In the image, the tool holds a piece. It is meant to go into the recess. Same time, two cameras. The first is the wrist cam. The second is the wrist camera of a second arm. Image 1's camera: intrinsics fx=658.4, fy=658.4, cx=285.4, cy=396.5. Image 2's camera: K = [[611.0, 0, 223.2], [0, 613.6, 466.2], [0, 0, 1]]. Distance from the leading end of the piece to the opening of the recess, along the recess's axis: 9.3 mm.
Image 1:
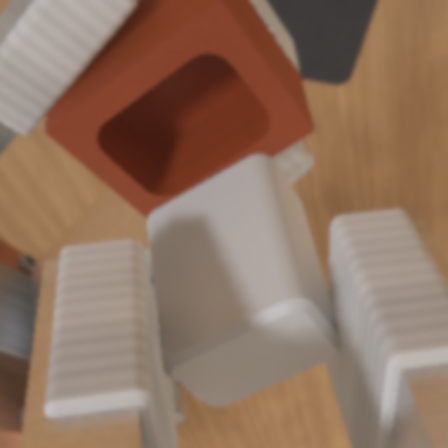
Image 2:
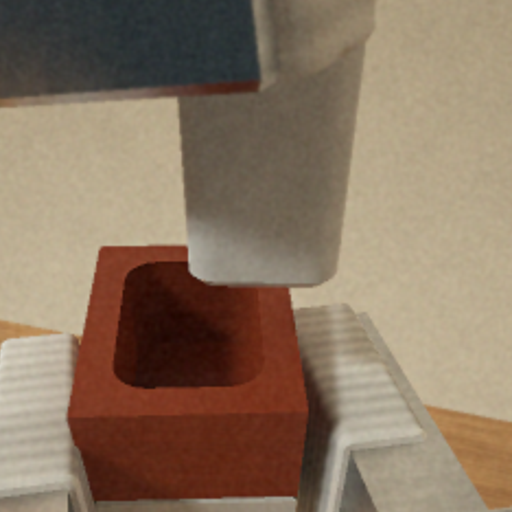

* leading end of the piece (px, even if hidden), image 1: (225, 211)
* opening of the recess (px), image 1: (184, 132)
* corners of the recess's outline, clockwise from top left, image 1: (85, 136), (214, 41), (280, 127), (160, 204)
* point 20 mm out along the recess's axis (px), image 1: (194, 234)
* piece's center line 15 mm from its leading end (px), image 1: (240, 288)
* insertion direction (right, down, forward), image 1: [-0.14, -0.85, 0.51]
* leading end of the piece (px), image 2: (264, 237)
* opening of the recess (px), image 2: (189, 317)
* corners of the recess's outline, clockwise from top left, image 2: (126, 262), (254, 259), (266, 385), (109, 389)
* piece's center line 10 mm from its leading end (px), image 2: (267, 128)
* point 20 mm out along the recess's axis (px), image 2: (176, 125)
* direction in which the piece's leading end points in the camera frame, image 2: [0.02, 0.67, 0.74]
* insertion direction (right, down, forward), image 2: [0.01, 0.64, 0.77]
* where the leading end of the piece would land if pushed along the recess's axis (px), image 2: (261, 315)
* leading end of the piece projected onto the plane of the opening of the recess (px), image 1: (219, 167)
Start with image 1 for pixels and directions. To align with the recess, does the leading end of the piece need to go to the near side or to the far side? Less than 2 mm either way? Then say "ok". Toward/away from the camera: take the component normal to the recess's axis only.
near side
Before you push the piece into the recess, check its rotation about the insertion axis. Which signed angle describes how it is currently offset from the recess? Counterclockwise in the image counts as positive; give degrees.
-5°
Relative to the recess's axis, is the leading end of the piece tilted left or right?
left
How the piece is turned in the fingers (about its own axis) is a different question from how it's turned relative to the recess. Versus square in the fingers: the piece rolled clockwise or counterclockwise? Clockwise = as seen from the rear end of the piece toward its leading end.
counterclockwise
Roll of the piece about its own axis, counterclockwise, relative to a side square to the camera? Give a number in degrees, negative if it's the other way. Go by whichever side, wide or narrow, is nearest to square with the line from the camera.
23
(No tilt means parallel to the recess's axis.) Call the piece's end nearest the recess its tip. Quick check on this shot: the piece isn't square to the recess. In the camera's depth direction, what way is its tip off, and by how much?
Away from the camera, 2°
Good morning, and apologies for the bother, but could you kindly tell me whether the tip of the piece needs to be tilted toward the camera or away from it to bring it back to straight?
Toward
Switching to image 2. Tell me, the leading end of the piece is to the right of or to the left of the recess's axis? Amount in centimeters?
right, 0.80 cm
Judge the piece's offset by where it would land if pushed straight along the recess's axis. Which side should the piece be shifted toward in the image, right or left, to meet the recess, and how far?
Left, 8.0 mm
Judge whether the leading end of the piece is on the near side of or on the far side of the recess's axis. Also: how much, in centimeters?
far side, 0.03 cm
